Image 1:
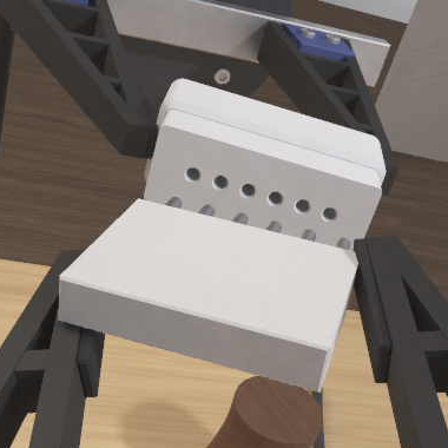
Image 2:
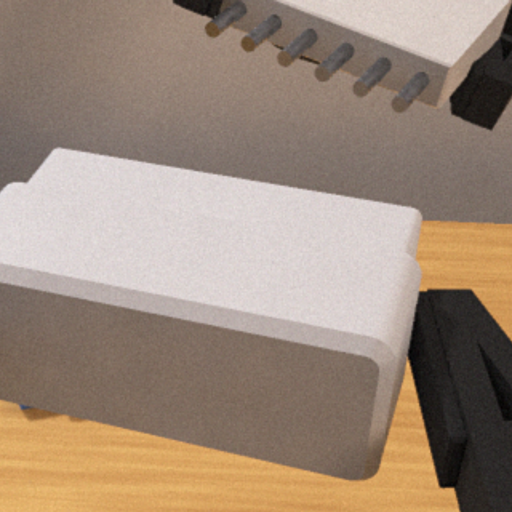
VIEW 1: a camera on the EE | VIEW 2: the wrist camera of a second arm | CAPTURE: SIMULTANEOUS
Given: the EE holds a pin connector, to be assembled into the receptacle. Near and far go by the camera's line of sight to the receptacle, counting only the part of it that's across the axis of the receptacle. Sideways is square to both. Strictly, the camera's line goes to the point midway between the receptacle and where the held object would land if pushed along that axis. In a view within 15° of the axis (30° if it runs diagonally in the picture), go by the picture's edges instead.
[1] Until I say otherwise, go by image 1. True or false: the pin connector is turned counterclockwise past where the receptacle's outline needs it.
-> True
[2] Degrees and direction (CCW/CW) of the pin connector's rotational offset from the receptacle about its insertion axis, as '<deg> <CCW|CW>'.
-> 8 CCW
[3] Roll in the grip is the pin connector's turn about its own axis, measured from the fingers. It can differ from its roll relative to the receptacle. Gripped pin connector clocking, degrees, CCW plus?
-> -10°
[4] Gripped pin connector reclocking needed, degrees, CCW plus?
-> +10°
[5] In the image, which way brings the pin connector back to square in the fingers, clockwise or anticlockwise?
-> anticlockwise
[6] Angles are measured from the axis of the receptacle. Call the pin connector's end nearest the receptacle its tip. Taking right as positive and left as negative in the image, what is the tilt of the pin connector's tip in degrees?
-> 12°
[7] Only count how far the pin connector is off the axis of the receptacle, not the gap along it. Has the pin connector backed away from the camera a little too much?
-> No
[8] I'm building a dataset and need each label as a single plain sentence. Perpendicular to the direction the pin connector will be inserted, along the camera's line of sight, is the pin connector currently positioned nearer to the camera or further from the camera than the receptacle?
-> It is positioned nearer to the camera.
